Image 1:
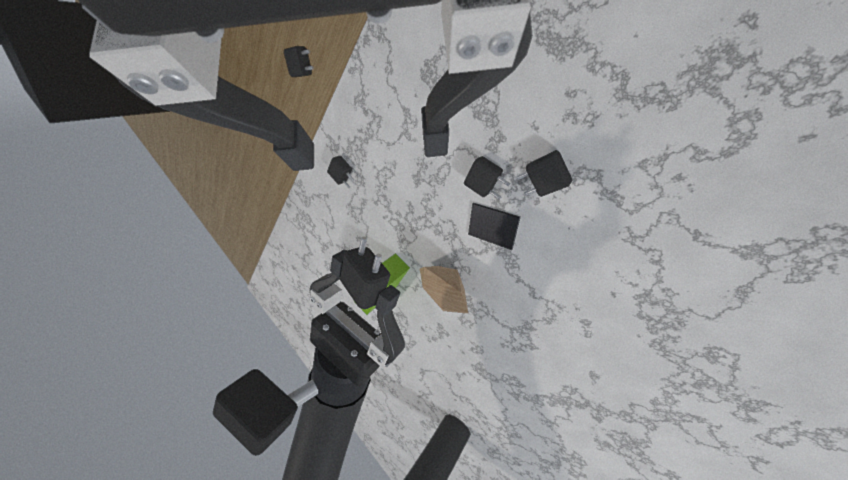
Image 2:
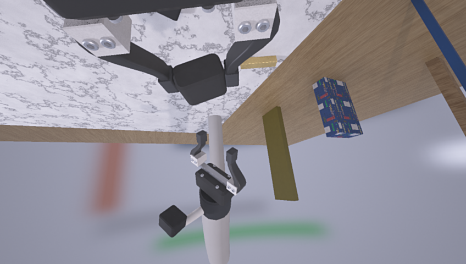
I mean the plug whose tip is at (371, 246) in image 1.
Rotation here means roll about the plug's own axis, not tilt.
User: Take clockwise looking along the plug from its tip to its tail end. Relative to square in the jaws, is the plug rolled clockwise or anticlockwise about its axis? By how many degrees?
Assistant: 15° clockwise
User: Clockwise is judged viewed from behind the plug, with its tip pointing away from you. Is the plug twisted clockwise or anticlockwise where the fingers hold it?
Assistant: anticlockwise
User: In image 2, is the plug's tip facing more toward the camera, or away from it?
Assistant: away
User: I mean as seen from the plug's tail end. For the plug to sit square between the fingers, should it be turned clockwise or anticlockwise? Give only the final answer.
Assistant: clockwise
